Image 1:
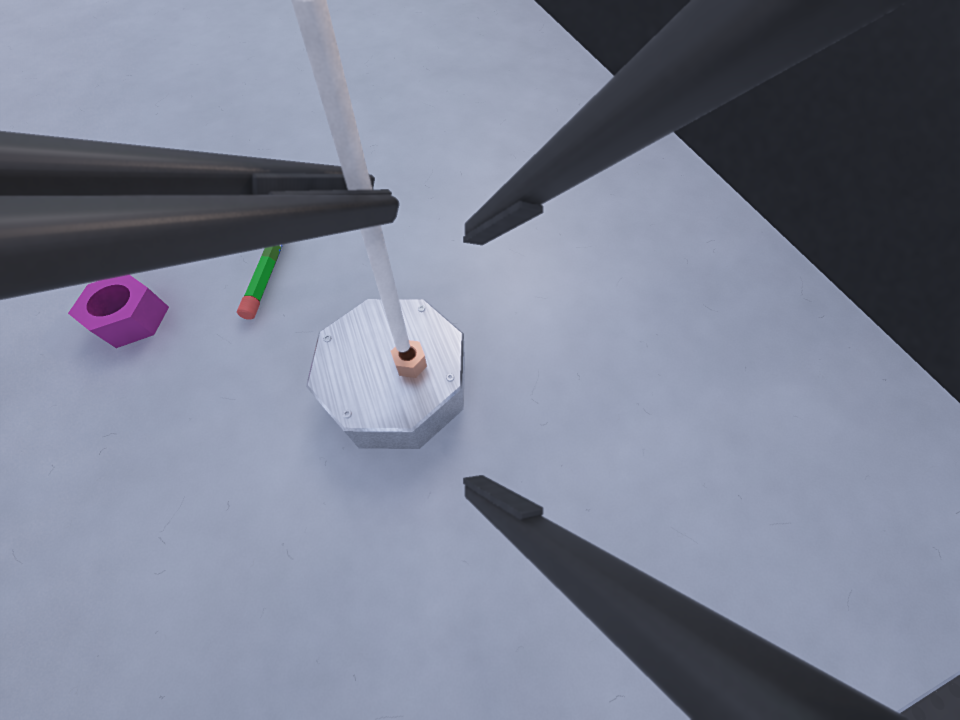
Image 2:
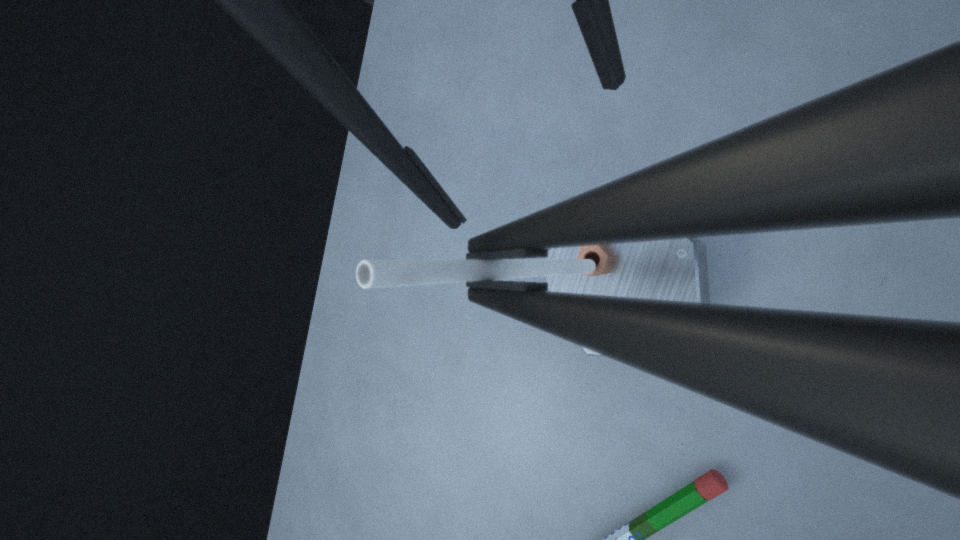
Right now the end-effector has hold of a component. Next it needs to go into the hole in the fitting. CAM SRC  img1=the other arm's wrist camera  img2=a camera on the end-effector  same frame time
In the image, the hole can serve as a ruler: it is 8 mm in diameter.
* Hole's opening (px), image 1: (407, 353)
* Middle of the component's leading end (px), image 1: (402, 345)
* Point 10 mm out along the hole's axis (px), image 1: (404, 342)
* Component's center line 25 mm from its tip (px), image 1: (394, 315)
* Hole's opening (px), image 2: (591, 259)
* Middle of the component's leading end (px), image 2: (588, 266)
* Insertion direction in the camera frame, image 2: [0.60, 0.00, 0.80]
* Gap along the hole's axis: 3 mm
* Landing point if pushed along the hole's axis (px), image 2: (591, 266)
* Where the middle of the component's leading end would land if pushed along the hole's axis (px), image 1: (403, 348)

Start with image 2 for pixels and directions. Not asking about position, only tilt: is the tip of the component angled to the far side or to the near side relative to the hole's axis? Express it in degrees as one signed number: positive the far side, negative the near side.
-1

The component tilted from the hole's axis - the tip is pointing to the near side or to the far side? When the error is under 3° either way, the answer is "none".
none

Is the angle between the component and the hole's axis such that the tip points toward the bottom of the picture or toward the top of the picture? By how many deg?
1° up

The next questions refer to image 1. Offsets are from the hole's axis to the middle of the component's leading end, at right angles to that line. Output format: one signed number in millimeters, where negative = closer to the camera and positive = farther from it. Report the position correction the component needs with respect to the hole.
-3

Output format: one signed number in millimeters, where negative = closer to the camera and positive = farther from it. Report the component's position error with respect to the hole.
3
